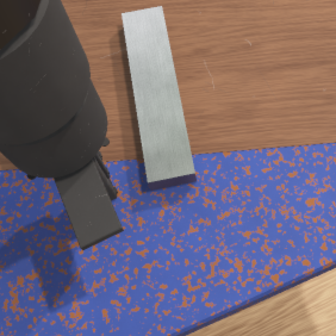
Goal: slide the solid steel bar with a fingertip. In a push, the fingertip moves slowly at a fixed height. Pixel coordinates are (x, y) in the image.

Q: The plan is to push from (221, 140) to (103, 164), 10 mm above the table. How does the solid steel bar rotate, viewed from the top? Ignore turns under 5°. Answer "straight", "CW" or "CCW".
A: CW
